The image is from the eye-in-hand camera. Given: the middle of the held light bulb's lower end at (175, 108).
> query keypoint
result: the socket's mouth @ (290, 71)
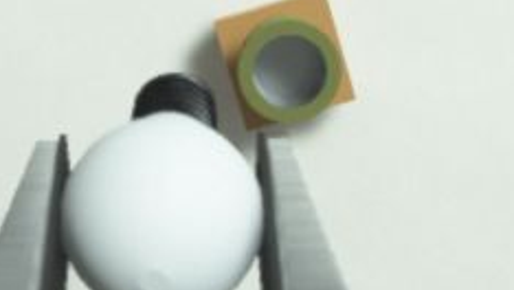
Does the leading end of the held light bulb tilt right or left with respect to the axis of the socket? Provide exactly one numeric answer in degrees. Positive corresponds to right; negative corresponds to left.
0

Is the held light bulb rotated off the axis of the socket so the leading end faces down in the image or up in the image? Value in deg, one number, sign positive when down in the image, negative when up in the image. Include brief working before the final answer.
Leading end at (175, 108)
30 mm back along its center line: (159, 238)
If it were straight, that would be at (155, 150)
The difference has a component of 92.1 px down in the image
At about 8.9 px/mm, that's 92.1 / 8.9 = 10.3 mm
Its tail end leans asin(10.3 / 30) = 20° that way, so its leading end points up in the image
Final answer: -20

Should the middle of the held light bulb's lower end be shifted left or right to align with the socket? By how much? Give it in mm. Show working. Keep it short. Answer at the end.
Leading end at (175, 108), socket at (290, 71)
Gap along the axis ≈ 30.8 mm
Pushed straight in, it lands at (188, 81)
Its miss has a component of 101.2 px left
Scale that way ≈ 5.91 px/mm
Offset = 101.2 / 5.91 = 17.1 mm
Final answer: Right, 17.1 mm

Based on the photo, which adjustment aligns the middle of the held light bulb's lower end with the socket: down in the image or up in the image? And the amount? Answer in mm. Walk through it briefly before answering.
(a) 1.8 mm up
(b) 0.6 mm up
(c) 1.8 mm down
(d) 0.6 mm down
Leading end at (175, 108), socket at (290, 71)
Gap along the axis ≈ 30.8 mm
Pushed straight in, it lands at (188, 81)
Its miss has a component of 10.4 px down in the image
Scale that way ≈ 5.86 px/mm
Offset = 10.4 / 5.86 = 1.8 mm
Final answer: a

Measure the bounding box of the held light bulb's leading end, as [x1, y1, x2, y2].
[134, 71, 217, 144]

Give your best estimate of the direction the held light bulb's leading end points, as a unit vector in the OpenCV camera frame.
[0.05, -0.51, 0.86]

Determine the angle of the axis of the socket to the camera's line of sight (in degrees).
7°
